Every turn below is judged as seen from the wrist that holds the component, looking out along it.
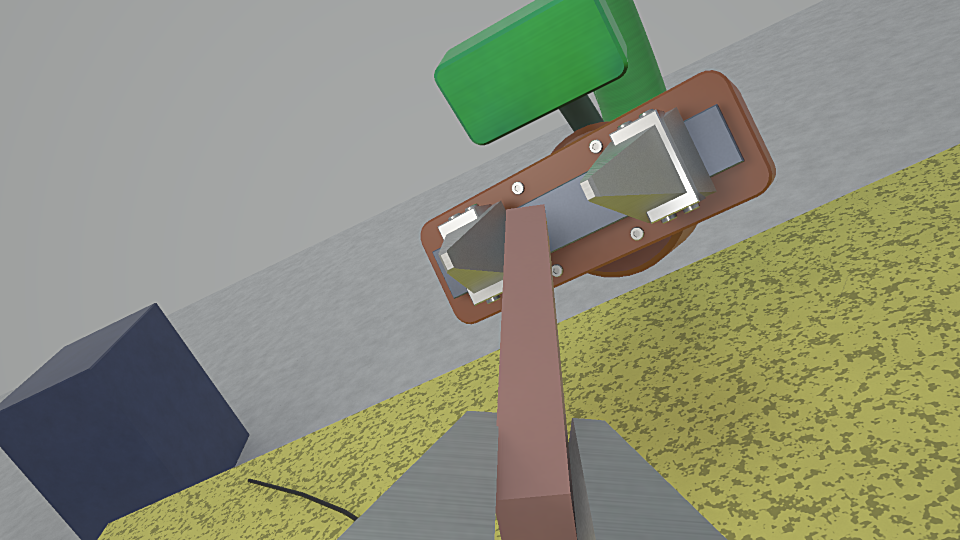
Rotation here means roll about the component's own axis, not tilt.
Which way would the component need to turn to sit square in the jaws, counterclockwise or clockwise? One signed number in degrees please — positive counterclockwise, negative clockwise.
-12
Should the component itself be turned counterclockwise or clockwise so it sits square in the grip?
Clockwise
